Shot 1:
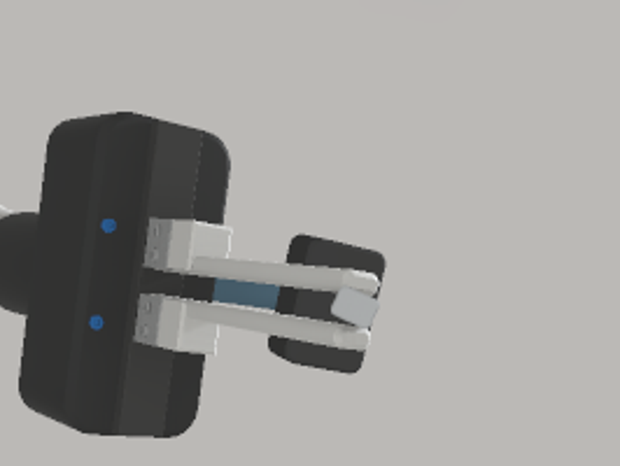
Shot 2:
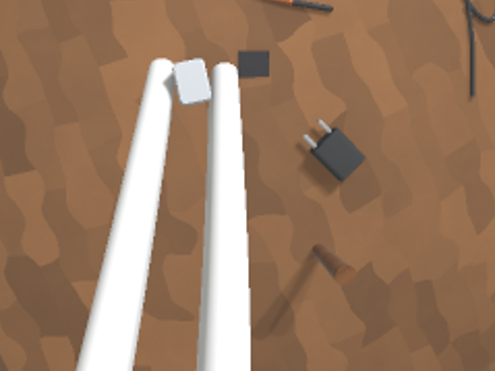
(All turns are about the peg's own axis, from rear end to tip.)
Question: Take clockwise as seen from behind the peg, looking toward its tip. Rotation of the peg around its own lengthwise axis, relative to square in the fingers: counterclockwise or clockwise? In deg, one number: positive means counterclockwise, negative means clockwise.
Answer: 16
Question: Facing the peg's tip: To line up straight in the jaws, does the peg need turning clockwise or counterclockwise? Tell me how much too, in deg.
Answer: Counterclockwise, 16°
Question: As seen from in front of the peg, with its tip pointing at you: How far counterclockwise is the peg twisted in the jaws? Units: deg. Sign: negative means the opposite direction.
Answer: -16
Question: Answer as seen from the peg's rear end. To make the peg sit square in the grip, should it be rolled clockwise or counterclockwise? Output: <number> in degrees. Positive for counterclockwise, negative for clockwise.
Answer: -16
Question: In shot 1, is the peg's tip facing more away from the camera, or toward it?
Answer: Toward
